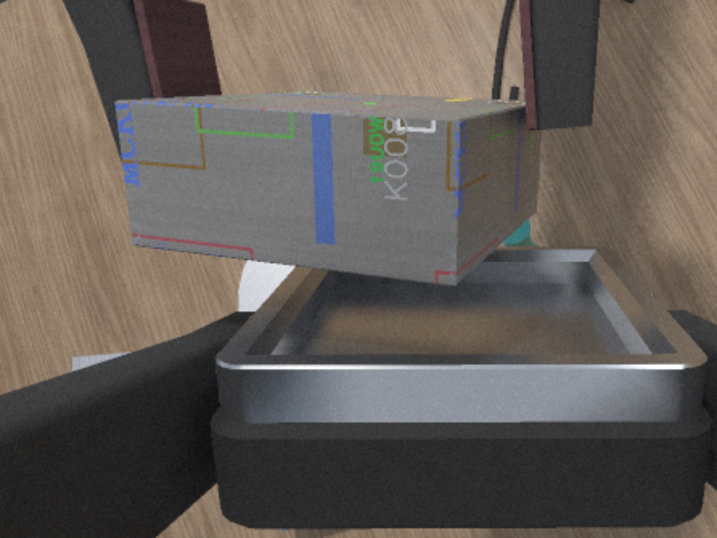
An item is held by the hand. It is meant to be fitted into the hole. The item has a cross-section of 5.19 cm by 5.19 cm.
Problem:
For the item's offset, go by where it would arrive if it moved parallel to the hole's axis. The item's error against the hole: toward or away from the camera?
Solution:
Away
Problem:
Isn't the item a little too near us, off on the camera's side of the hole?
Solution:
No
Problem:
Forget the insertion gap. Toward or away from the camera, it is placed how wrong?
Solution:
Too far away from the camera
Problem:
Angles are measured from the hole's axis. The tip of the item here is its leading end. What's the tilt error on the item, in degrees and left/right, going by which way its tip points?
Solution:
1.6° left
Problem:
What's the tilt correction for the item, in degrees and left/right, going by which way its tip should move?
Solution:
1.6° right
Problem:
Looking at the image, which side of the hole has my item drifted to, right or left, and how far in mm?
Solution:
Left, 17.0 mm
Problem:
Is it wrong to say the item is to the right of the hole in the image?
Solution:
Yes
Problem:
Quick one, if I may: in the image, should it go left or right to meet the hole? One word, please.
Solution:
right
